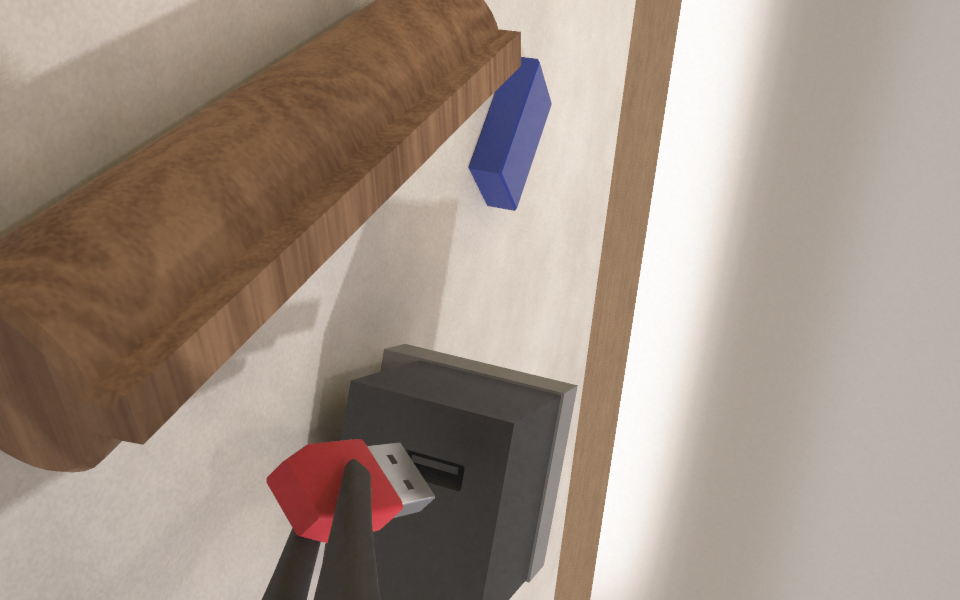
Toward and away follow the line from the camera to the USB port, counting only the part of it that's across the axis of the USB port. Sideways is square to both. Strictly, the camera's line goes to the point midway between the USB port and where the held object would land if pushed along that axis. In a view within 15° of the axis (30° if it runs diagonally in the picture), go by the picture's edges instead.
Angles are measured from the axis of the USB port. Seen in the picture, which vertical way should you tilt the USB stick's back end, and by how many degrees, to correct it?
Down, 11°
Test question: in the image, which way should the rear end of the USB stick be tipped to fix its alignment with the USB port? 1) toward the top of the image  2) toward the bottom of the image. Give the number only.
2
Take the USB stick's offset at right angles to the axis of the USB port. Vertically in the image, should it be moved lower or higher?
Lower
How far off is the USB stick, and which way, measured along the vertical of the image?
1.0 mm toward the top
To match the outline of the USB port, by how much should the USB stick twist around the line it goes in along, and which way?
Anticlockwise, 37°.
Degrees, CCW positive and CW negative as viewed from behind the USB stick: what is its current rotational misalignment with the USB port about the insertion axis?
-37°
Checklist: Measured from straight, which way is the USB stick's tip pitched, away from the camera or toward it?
The tip is pitched 3° toward the camera.
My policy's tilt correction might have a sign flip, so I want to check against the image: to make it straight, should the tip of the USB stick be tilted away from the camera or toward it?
The tip should be tilted away from the camera.
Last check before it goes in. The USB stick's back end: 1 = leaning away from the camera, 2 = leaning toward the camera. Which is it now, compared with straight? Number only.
1
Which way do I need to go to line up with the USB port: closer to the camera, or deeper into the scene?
Deeper into the scene.
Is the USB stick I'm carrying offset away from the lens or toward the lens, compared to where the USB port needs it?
It's offset toward the lens.
